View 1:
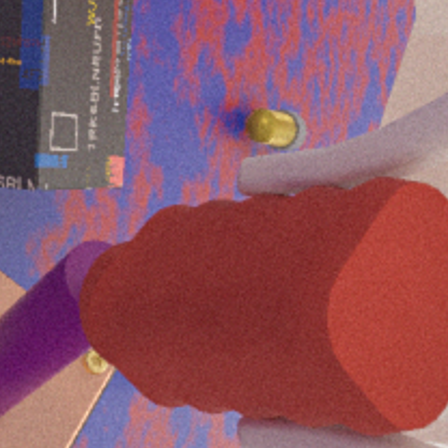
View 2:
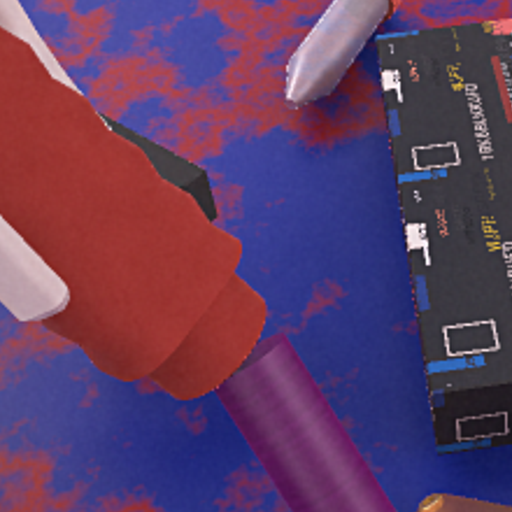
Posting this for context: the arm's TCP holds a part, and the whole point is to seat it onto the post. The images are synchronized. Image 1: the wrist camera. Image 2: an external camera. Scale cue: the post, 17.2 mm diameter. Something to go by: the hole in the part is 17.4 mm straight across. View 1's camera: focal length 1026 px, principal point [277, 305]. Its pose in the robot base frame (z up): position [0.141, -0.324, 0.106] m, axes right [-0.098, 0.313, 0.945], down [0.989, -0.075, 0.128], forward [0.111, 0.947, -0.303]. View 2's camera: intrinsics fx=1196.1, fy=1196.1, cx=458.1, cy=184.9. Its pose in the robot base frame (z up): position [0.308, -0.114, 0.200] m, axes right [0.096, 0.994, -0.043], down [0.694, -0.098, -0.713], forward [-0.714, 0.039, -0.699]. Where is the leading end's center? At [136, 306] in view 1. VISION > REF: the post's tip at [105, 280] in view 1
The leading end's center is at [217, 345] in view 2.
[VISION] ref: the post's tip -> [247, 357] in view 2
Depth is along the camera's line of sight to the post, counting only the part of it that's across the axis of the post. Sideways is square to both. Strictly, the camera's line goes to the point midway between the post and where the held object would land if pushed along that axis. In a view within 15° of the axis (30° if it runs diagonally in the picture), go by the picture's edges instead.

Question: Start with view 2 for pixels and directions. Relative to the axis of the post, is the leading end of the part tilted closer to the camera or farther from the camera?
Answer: farther

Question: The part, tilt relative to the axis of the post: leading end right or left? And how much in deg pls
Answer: 14° right

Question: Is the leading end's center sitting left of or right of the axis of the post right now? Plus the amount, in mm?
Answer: 3.4 mm left

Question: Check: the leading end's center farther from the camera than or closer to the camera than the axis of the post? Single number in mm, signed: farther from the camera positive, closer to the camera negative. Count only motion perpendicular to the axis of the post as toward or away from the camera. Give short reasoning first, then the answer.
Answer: View 2: leading end at [217, 345], post at [247, 357]
View 1: leading end at [136, 306], post at [105, 280]
Let g be the gap along the axis, d the offset away from view 2's camera, and s the offset to the right in view 2
s ≈ -3.4 mm
In view 2 it looks 4.9 mm out along the axis: 0.98 g + 0.18 d = 4.9
In view 1 it looks 7.2 mm across the axis (down is positive): -1.0 d + 0.03 s = 7.2
Solving: g = 6.3 mm, d = -7.3 mm
Answer: -7.3

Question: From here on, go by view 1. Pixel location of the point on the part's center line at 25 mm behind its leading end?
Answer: [216, 306]

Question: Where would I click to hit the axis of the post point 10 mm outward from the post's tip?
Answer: [132, 257]

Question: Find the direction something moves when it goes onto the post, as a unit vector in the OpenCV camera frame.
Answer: [-0.61, 0.40, 0.68]

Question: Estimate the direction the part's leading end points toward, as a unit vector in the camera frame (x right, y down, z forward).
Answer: [-0.64, 0.00, 0.77]

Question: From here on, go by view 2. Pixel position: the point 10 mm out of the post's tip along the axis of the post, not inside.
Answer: [219, 315]

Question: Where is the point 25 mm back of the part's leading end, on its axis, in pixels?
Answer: [121, 264]

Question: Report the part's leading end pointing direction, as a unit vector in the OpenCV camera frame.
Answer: [0.58, 0.65, 0.50]

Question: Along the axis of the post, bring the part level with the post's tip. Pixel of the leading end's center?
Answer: [235, 373]

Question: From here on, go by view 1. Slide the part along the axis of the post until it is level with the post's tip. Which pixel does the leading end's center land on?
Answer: [119, 319]
